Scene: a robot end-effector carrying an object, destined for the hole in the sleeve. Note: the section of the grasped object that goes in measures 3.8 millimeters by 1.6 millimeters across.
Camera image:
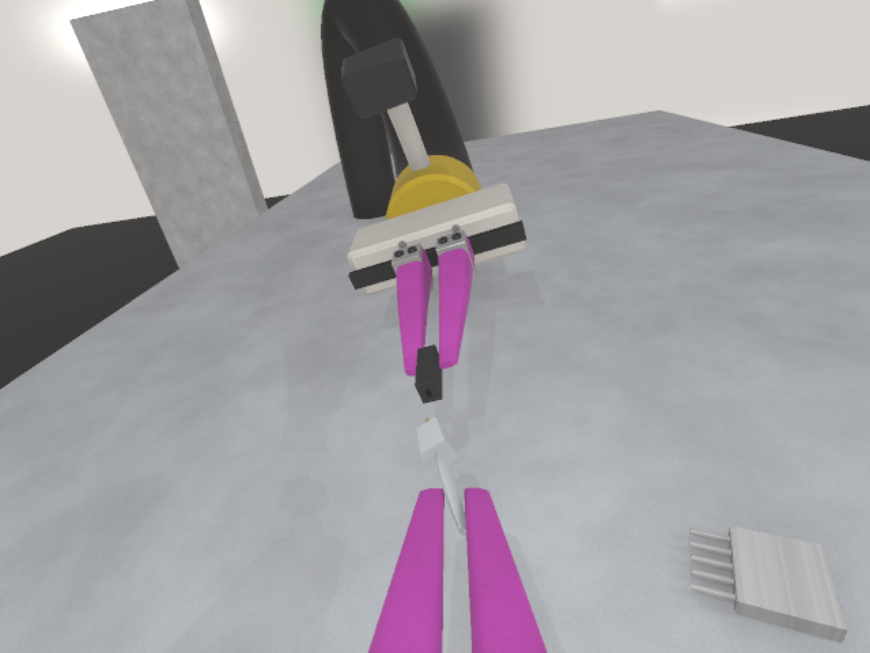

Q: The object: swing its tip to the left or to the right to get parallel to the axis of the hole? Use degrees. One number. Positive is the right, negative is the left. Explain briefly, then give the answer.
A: Tip at [428, 421]
30 mm back along its center line: [448, 483]
If it were straight, that would be at [426, 490]
The difference has a component of 22.2 px to the right
At about 3.18 px/mm, that's 22.2 / 3.18 = 7.0 mm
Its back end leans asin(7.0 / 30) = 13° that way, so its tip points to the left
Answer: 13

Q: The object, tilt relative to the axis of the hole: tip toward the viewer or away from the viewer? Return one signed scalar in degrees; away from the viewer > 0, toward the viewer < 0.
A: 5

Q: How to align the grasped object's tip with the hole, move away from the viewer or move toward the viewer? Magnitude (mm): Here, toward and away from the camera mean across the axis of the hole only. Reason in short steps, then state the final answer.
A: Tip at [428, 421], hole at [428, 393]
Gap along the axis ≈ 13.8 mm
Pushed straight in, it lands at [429, 395]
Its miss has a component of 2.3 px away from the viewer
Scale that way ≈ 1.91 px/mm
Offset = 2.3 / 1.91 = 1.2 mm
Answer: Toward, 1.2 mm
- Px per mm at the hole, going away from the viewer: 1.9
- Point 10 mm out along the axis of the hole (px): [427, 411]
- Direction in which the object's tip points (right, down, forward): [-0.22, -0.48, 0.85]
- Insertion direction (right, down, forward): [0.02, -0.56, 0.83]
